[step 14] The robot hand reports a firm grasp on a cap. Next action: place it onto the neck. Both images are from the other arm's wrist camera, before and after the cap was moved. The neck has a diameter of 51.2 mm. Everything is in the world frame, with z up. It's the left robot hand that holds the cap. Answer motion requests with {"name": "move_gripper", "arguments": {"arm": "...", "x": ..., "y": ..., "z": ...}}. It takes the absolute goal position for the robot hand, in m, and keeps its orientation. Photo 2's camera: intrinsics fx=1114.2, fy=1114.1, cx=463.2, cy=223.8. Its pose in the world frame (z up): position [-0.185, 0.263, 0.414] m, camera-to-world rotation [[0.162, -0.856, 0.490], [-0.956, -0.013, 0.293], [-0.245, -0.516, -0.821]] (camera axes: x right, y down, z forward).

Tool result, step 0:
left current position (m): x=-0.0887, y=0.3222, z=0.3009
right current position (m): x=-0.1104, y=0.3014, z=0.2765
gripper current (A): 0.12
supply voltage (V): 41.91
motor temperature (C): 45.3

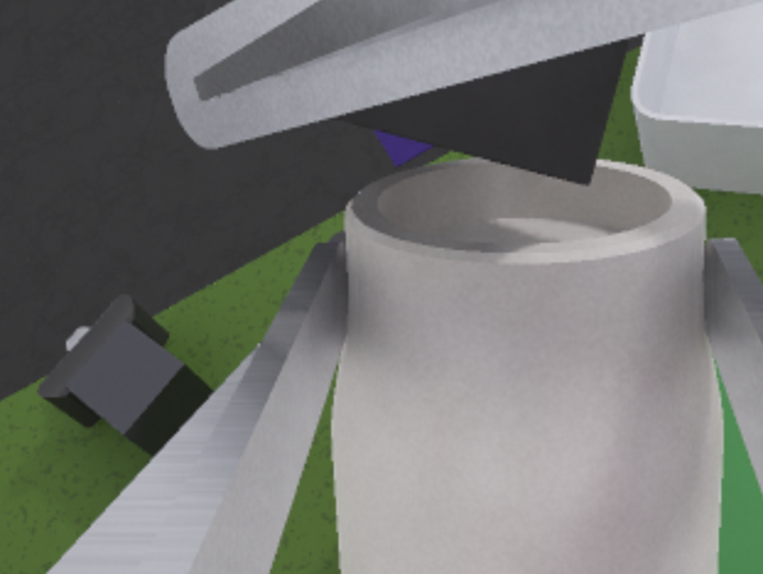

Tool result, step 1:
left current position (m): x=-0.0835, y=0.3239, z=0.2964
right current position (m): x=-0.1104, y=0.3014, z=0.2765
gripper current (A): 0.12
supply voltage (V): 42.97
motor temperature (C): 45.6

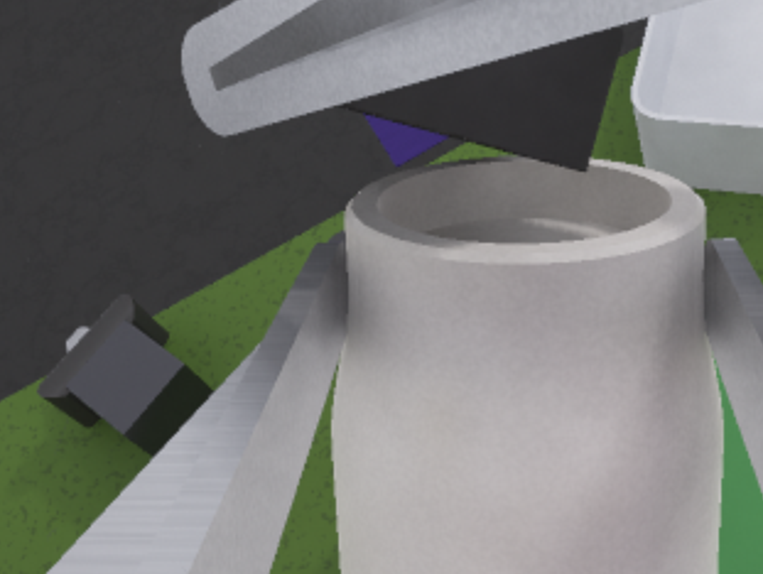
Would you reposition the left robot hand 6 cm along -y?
{"name": "move_gripper", "arguments": {"arm": "left", "x": -0.0835, "y": 0.2639, "z": 0.2964}}

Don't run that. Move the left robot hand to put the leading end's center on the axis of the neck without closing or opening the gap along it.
{"name": "move_gripper", "arguments": {"arm": "left", "x": -0.0825, "y": 0.3060, "z": 0.2943}}

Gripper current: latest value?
0.12 A
